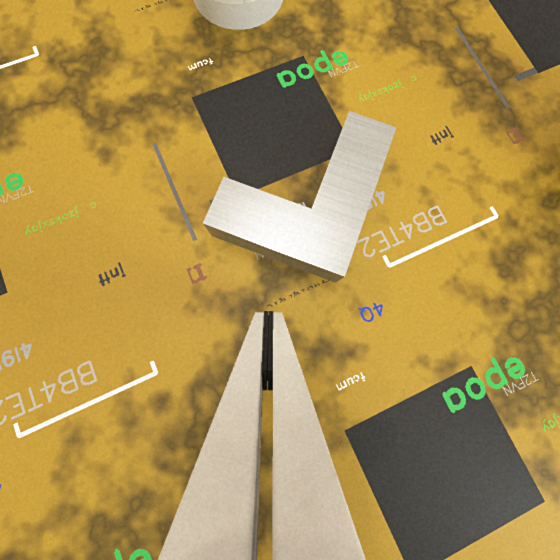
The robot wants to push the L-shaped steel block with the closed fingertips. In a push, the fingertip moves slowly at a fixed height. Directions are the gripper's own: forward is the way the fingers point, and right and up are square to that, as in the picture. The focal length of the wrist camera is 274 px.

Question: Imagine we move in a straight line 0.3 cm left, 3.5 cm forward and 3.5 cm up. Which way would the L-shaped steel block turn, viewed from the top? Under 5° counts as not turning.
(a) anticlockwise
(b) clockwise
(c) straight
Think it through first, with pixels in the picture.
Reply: The push goes from [268, 321] to [263, 230].
In the picture, it goes mostly up.
The center of mass is at [313, 207].
The push's line passes left of the center of mass.
Pushing up, left of the center of mass, turns it clockwise.
Answer: b
